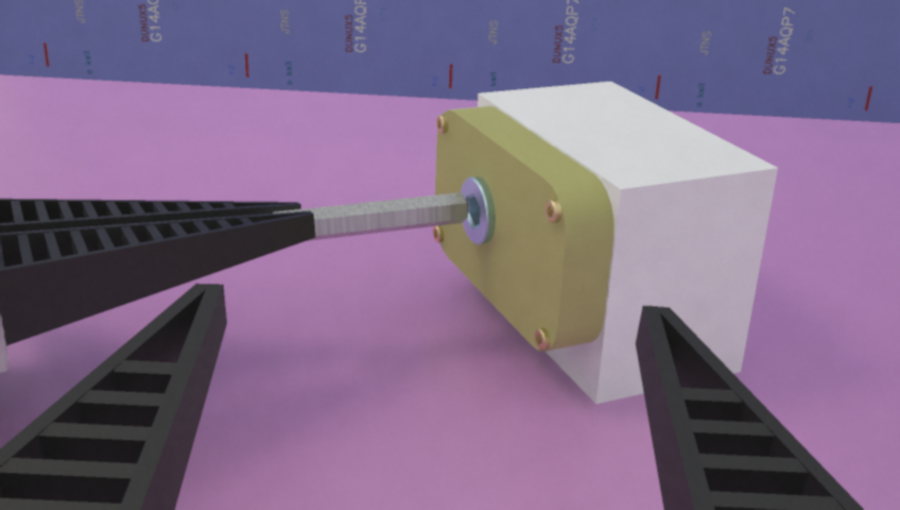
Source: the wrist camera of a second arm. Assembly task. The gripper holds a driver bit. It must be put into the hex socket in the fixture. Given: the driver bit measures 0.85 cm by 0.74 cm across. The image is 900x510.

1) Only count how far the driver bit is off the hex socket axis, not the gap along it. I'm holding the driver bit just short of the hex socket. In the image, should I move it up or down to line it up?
down
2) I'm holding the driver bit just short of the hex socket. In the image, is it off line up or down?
up
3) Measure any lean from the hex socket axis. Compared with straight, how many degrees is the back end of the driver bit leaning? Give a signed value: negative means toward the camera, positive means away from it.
+2.1°
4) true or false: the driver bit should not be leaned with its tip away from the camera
false
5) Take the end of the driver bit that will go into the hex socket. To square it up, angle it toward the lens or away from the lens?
Away from the lens
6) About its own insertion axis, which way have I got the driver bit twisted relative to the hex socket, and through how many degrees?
Counterclockwise, through 9.8 degrees.
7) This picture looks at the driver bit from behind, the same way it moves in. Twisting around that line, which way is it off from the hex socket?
Counterclockwise.
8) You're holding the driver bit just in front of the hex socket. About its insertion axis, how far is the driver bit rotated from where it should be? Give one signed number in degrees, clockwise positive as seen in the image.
-9.8°
